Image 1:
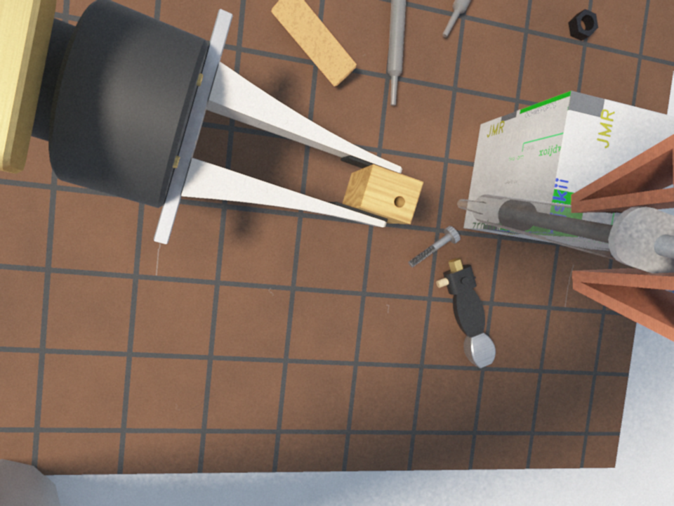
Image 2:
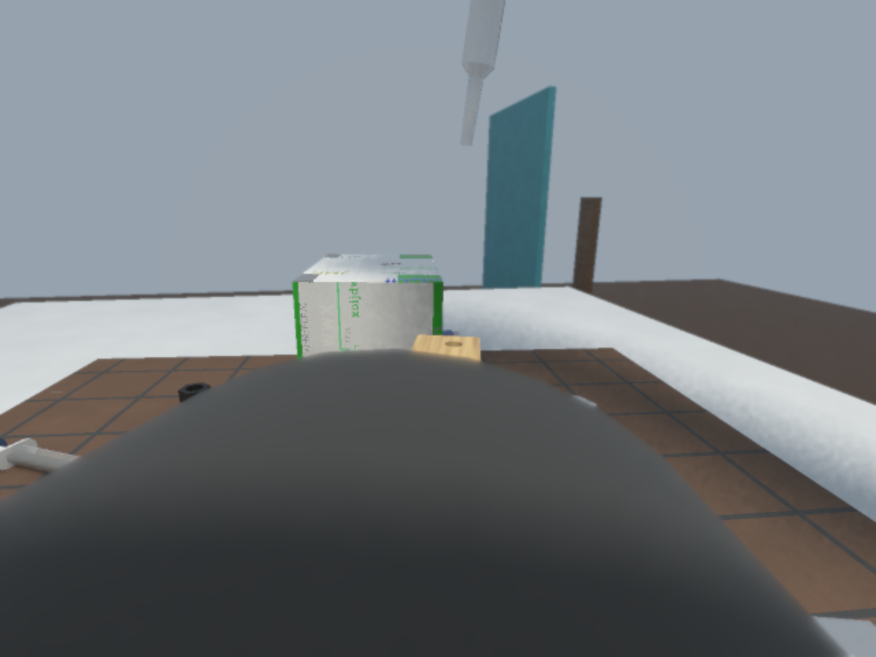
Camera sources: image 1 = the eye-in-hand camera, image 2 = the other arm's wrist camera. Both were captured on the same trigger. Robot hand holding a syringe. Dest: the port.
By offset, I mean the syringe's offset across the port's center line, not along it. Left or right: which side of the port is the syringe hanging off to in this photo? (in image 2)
right
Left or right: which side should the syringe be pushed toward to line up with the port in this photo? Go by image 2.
left
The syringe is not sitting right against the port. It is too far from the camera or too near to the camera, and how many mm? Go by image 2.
Too far from the camera, by 3 mm.
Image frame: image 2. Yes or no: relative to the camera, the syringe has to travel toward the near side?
Yes
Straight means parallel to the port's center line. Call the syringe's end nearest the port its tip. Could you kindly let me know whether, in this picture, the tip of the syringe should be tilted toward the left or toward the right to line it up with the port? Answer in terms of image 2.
The tip should be tilted toward the right.
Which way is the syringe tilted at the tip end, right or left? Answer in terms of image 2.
Left
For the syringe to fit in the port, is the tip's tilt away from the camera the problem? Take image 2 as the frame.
Yes
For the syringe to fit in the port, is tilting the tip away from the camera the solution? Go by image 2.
No
